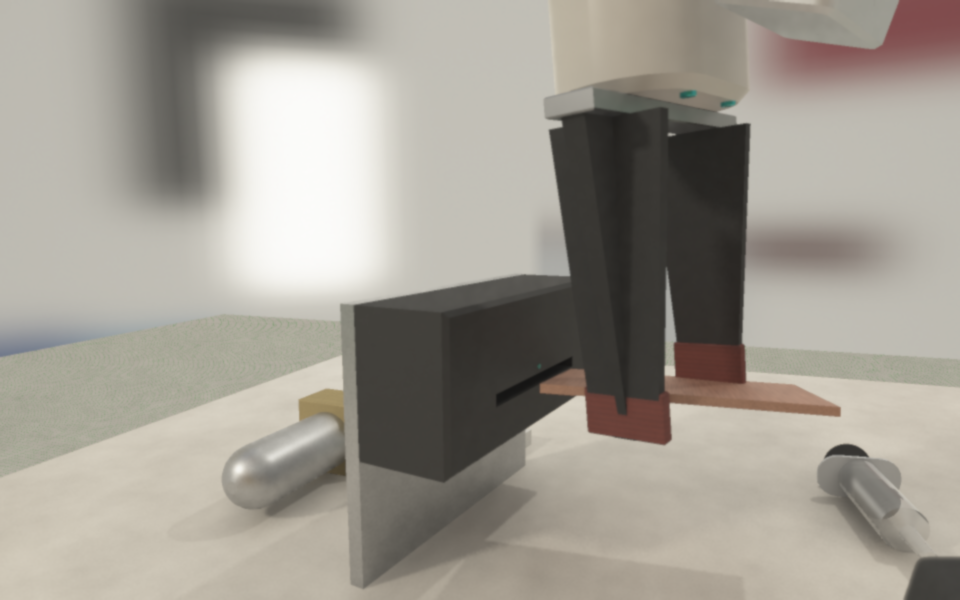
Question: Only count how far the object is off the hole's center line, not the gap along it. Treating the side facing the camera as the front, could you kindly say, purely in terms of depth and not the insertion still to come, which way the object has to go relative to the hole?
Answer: Toward the back

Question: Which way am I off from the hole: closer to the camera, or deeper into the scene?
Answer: Closer to the camera.

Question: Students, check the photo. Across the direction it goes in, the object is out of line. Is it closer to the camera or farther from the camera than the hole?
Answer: Closer

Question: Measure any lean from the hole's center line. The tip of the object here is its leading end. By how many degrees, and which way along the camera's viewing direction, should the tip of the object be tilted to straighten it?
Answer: 13° away from the camera

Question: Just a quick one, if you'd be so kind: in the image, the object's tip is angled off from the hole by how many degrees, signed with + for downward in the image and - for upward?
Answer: +3°

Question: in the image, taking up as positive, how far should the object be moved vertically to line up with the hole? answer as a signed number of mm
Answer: -0.8 mm

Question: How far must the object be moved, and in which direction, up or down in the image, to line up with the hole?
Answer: 0.8 mm down

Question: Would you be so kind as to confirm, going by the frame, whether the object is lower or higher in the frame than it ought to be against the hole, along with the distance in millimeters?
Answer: Higher, 0.8 mm
